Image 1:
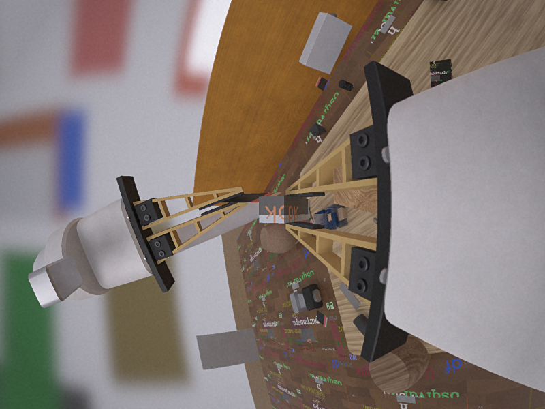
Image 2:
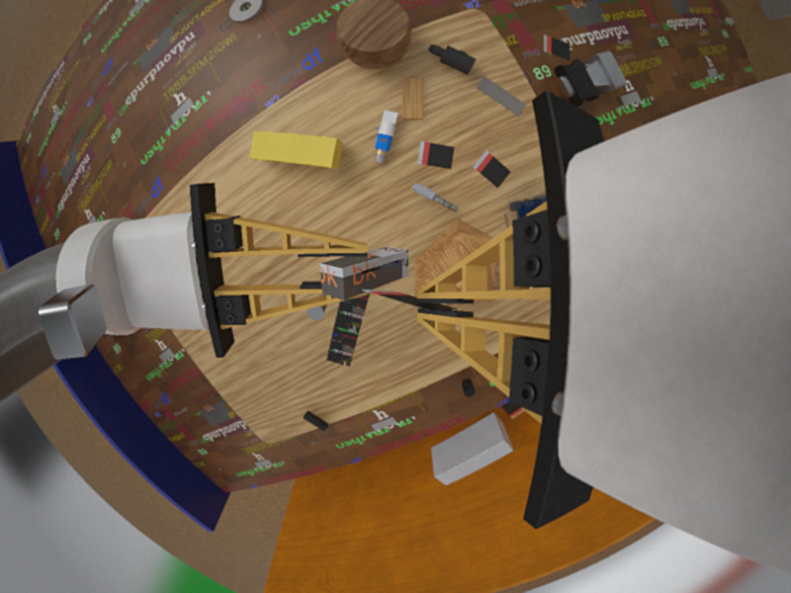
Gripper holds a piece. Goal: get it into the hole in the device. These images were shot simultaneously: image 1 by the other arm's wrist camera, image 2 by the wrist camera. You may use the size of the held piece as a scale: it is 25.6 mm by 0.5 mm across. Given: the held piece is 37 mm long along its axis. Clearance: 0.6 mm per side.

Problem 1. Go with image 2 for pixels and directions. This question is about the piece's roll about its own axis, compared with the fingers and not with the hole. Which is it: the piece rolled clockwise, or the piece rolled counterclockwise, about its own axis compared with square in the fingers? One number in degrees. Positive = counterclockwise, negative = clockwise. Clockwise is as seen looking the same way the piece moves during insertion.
0

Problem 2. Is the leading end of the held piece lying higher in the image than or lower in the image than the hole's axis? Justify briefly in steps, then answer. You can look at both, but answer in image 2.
Leading end at [379, 290], hole at [381, 266]
Gap along the axis ≈ 1.7 mm
Pushed straight in, it lands at [377, 289]
Its miss has a component of 23.4 px toward the bottom of the picture
Scale that way ≈ 2.02 px/mm
Offset = 23.4 / 2.02 = 11.6 mm
Final answer: lower

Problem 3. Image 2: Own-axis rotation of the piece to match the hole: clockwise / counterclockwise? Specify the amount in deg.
counterclockwise, 17°
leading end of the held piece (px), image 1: [273, 197]
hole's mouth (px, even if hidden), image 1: [278, 213]
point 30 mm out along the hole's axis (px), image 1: [242, 213]
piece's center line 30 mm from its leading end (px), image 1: [237, 197]
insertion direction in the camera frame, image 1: [0.89, -0.02, -0.46]
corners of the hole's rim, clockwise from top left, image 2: [362, 271], [398, 260], [398, 263], [362, 274]
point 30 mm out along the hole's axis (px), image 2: [432, 278]
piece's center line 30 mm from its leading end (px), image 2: [431, 305]
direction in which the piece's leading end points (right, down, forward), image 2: [-0.79, -0.23, 0.57]
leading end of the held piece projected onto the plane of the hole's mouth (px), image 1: [275, 196]
